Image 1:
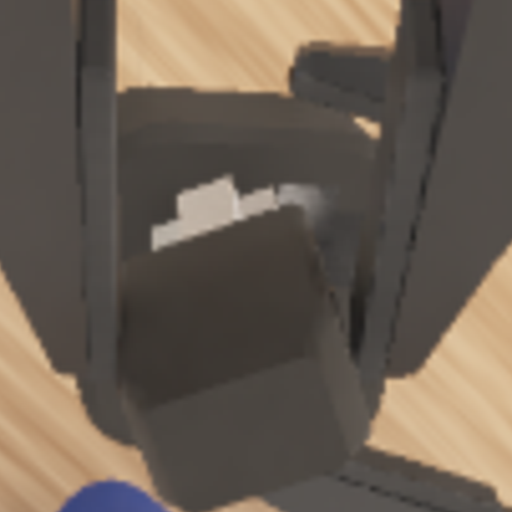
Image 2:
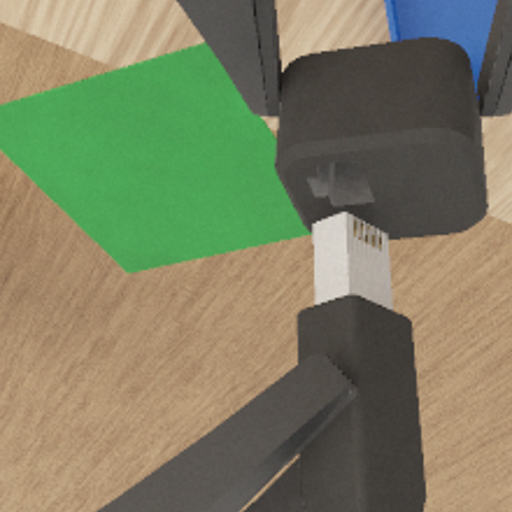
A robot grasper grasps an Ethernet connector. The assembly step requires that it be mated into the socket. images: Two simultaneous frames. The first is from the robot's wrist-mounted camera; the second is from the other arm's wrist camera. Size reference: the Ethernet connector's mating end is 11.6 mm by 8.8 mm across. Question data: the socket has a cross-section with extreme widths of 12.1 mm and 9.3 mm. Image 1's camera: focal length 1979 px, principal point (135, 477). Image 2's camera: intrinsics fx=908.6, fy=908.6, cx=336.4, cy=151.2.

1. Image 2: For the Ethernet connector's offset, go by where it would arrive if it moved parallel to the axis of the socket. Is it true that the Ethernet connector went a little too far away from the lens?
Yes
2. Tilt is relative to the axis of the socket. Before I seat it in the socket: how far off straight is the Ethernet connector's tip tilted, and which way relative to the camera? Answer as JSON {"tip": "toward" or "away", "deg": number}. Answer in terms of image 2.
{"tip": "toward", "deg": 5.5}
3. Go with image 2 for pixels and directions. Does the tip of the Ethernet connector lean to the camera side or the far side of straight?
It leans to the camera side, by 5.5°.
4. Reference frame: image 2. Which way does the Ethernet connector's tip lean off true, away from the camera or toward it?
Toward
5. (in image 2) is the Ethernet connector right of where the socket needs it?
yes
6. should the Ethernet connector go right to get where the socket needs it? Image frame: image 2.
no
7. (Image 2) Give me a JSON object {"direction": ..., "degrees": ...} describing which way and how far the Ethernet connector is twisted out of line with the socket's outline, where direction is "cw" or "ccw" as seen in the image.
{"direction": "ccw", "degrees": 24.4}
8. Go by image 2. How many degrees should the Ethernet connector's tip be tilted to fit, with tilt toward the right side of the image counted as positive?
3.8°
